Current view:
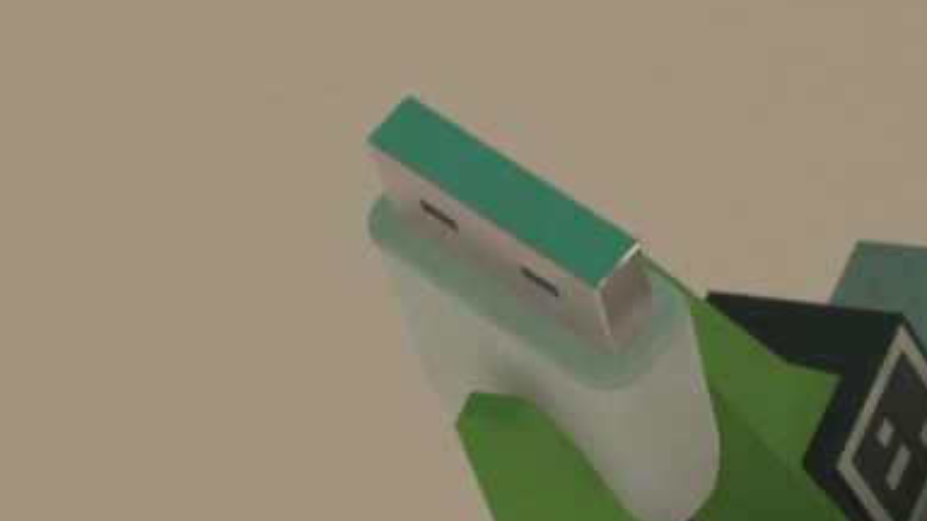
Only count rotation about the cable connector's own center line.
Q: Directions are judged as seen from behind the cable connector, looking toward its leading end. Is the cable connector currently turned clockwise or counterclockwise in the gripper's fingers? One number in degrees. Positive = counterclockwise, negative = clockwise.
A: 16
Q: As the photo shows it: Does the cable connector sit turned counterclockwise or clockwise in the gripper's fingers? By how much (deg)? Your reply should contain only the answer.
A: clockwise, 16°
